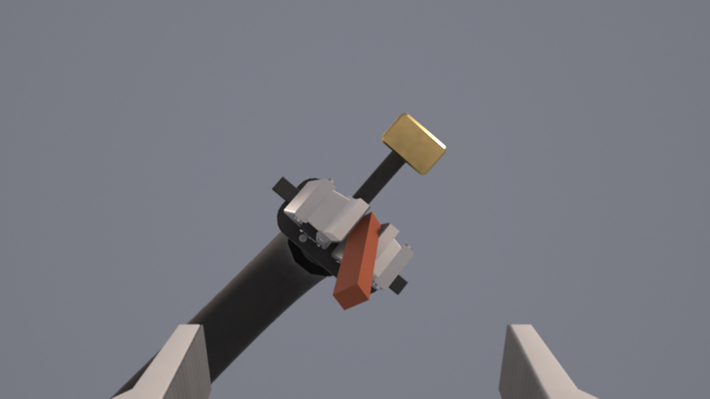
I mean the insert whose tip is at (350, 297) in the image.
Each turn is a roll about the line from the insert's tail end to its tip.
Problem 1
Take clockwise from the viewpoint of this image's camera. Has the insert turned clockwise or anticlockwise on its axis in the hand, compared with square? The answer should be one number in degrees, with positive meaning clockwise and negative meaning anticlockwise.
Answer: 20
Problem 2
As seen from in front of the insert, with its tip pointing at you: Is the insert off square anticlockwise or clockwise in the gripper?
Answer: clockwise
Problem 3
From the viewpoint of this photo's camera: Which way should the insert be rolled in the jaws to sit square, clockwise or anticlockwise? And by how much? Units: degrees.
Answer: 20° anticlockwise
